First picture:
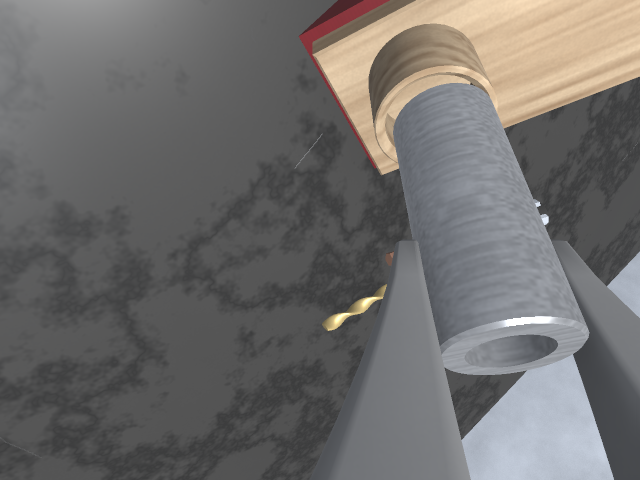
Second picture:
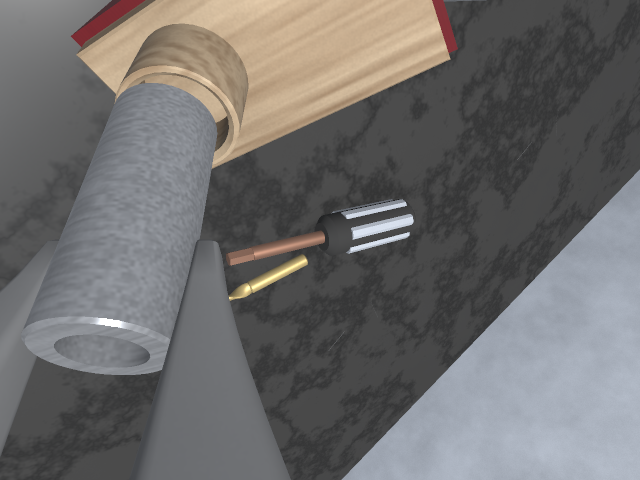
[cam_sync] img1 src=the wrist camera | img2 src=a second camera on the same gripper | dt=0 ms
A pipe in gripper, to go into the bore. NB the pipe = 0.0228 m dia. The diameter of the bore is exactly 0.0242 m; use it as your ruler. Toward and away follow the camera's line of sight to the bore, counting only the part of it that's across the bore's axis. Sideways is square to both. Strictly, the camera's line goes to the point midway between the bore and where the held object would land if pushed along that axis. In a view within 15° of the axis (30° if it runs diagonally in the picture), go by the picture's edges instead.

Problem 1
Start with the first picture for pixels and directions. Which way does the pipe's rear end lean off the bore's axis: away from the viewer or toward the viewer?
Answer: away
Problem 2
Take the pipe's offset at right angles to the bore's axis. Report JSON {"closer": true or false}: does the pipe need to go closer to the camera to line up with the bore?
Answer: {"closer": false}
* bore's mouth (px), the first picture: (434,123)
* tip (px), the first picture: (442,126)
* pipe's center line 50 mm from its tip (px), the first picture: (503,329)
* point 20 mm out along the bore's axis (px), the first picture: (450,178)
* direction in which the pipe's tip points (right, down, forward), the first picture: [-0.03, -0.81, 0.58]
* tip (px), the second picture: (166,126)
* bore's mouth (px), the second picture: (178,123)
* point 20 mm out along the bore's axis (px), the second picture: (159,178)
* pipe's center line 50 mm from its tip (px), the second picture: (110,329)
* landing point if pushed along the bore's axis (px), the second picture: (173,109)
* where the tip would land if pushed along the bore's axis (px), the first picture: (437,109)
